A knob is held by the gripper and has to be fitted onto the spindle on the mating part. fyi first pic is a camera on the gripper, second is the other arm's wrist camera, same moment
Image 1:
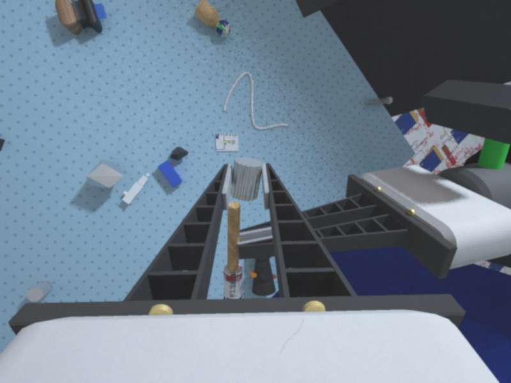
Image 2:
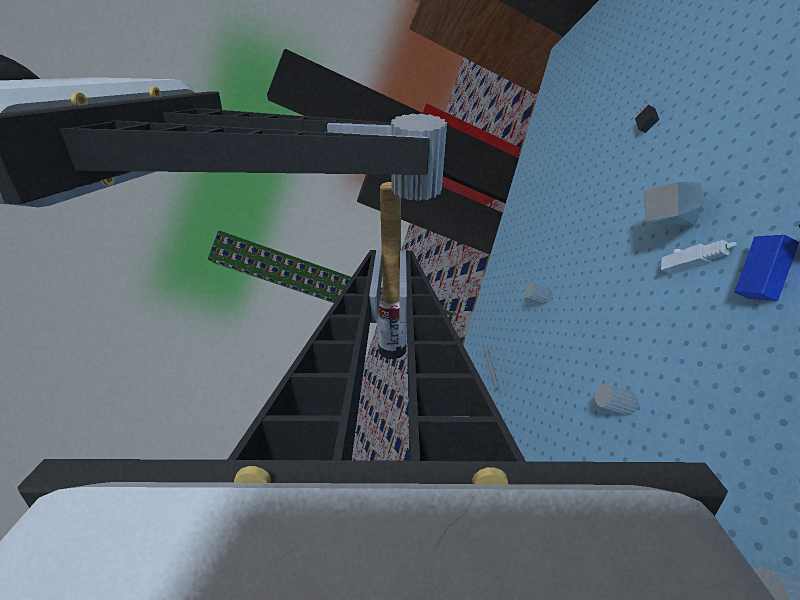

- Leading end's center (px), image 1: (243, 194)
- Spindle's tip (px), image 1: (234, 204)
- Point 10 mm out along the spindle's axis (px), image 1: (234, 189)
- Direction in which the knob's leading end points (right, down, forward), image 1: [-0.16, 0.90, 0.41]
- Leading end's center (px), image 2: (416, 189)
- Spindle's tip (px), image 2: (390, 184)
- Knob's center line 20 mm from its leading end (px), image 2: (418, 129)
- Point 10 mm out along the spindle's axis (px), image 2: (390, 156)
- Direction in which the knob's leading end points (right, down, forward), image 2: [-0.01, 0.76, 0.65]
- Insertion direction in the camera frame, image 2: [0.00, 0.83, 0.56]
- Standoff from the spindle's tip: 1.1 mm
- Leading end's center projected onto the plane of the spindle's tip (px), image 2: (416, 192)
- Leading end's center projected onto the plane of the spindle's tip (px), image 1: (243, 196)
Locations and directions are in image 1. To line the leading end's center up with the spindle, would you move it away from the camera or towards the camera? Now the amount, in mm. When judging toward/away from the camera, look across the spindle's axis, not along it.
Towards, 10.5 mm
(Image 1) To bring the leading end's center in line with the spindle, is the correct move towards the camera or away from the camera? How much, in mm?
Towards, 10.5 mm
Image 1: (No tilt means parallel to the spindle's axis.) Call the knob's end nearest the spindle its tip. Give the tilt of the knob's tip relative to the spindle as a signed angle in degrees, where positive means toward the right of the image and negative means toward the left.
-6°
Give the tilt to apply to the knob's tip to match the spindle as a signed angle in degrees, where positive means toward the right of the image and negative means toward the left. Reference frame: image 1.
+6°
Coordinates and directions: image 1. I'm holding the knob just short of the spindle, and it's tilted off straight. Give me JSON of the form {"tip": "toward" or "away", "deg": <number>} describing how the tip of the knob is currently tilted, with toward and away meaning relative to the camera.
{"tip": "toward", "deg": 2}
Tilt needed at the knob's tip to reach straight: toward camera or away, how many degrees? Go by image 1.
Away, 2°
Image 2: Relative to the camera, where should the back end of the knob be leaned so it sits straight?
Away from the camera
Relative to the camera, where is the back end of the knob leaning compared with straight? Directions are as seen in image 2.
Toward the camera
